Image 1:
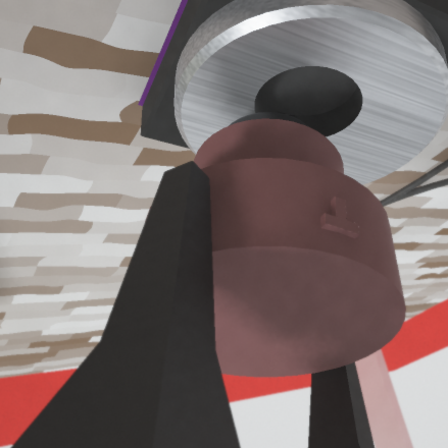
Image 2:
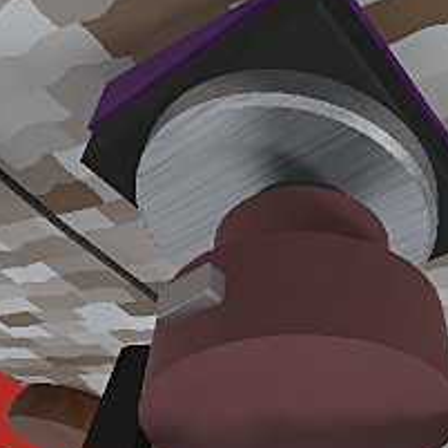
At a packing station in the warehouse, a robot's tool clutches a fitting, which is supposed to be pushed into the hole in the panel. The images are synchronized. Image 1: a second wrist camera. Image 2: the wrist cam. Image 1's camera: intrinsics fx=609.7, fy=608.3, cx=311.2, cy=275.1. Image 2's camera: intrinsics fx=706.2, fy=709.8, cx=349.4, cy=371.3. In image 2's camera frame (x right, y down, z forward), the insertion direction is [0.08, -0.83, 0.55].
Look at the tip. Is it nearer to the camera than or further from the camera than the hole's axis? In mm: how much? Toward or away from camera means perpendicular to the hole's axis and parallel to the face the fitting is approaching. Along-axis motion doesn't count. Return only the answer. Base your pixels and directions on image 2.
12.1 mm nearer
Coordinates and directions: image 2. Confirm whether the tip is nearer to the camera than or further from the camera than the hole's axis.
Nearer
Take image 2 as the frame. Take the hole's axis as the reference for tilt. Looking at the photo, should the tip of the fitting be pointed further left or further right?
It should be pointed further right.
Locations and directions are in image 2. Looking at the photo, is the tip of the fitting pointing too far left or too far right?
It's pointing too far left.
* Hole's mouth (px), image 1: (308, 106)
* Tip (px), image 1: (269, 150)
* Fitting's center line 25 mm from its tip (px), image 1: (269, 228)
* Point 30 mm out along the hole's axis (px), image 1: (316, 207)
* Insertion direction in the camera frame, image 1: [-0.07, -0.90, 0.42]
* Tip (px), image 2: (302, 223)
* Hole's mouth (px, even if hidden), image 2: (313, 236)
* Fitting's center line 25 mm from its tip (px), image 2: (302, 314)
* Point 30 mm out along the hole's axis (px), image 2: (298, 336)
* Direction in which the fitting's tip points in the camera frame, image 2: [-0.04, -0.85, 0.53]
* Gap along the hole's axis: 8.2 mm
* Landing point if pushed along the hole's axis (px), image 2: (306, 196)
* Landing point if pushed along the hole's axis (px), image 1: (267, 124)
